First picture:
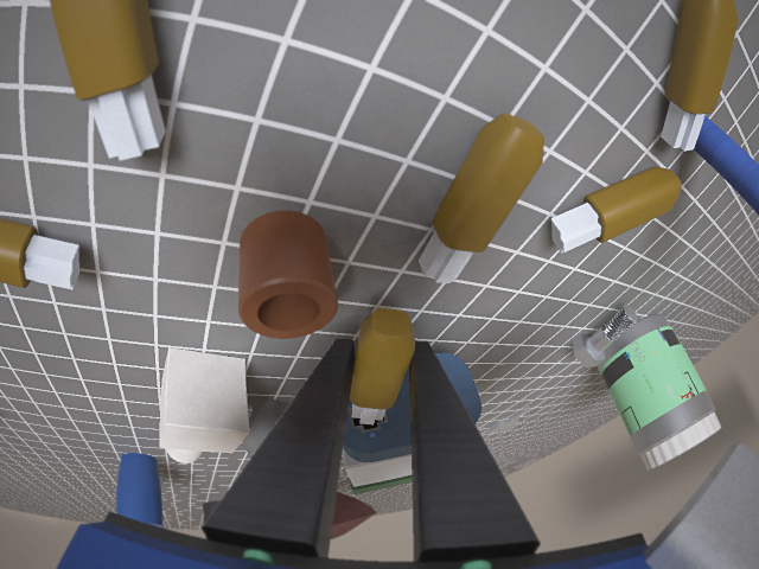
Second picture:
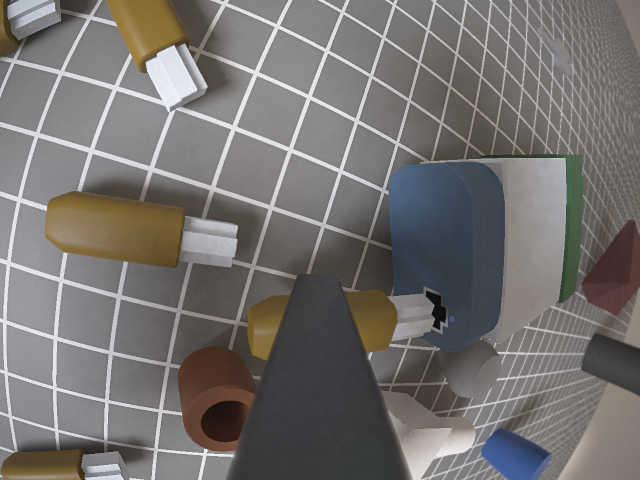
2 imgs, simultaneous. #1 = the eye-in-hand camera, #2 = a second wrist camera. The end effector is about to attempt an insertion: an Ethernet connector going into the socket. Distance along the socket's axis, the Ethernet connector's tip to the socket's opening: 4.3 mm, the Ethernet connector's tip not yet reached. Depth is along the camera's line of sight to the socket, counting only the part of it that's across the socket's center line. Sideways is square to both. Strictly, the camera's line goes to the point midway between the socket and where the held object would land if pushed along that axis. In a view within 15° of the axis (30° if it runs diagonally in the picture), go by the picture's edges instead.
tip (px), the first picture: (367, 411)
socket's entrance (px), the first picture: (367, 415)
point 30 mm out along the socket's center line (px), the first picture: (364, 384)
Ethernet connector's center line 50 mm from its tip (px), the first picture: (389, 328)
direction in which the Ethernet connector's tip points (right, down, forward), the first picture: [-0.15, 0.70, 0.69]
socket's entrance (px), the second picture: (433, 310)
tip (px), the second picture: (423, 314)
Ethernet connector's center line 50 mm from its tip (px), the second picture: (261, 330)
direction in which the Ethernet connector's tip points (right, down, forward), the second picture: [0.93, 0.00, 0.36]
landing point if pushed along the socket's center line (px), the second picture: (433, 310)
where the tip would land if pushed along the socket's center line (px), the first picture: (367, 415)
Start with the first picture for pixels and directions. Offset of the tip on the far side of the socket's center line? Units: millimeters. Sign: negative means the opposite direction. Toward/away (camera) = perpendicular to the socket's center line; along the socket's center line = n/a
0.0
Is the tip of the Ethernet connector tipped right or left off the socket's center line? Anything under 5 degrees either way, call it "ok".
left
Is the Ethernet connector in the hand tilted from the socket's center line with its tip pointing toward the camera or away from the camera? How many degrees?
toward, 6.6 degrees
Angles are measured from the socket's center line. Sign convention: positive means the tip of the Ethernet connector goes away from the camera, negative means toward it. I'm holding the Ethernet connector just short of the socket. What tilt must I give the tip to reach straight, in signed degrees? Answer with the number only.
6.6
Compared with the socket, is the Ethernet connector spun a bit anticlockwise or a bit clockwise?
clockwise
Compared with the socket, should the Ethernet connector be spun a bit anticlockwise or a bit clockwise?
anticlockwise
